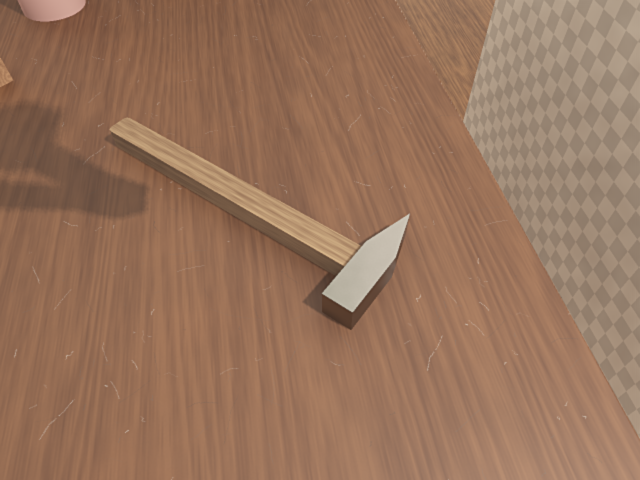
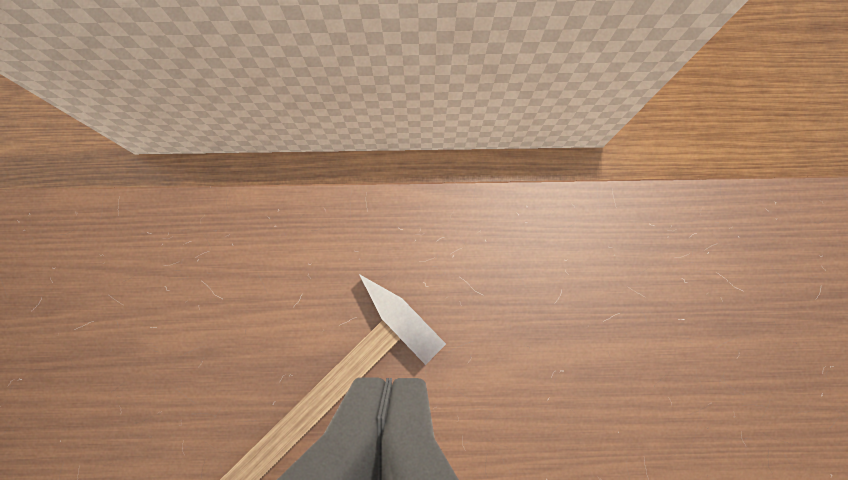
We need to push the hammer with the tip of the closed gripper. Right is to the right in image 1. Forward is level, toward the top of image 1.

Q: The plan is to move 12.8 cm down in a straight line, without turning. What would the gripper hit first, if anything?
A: Nothing
